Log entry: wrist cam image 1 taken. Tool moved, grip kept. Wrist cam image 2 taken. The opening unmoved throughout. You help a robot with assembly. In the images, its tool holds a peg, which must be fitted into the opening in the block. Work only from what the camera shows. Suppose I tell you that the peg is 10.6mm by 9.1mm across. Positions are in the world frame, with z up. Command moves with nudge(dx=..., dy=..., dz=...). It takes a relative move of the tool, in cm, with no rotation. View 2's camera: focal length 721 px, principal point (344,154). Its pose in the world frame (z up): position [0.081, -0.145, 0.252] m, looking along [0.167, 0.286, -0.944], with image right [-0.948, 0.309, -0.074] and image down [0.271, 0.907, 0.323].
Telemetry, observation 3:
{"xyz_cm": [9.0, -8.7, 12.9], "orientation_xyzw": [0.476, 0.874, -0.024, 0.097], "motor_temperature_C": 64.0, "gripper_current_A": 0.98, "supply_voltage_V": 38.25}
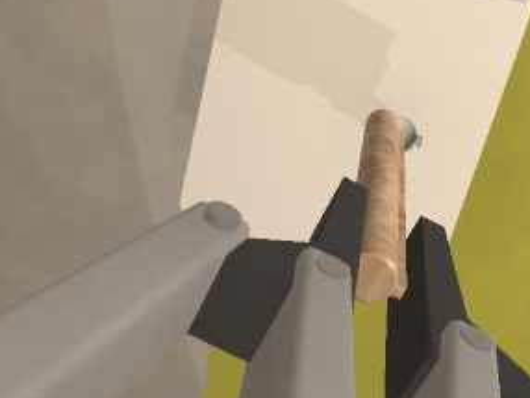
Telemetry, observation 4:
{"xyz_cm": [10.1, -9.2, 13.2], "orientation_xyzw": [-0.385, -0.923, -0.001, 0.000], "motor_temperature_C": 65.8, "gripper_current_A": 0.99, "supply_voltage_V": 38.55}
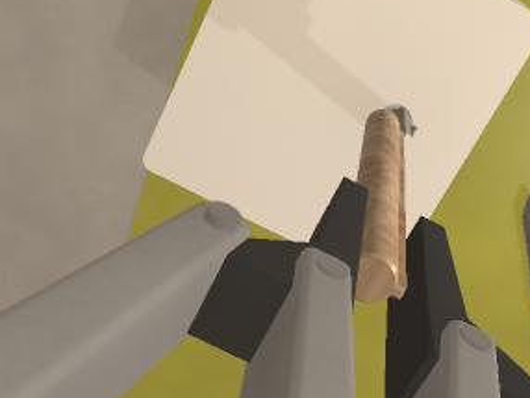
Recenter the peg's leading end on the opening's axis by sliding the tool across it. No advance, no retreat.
nudge(dx=-0.3, dy=0.1, dz=0.0)
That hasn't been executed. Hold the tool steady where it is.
nudge(dx=0.0, dy=0.0, dz=0.0)
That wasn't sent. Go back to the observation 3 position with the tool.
nudge(dx=-1.1, dy=0.5, dz=-0.3)
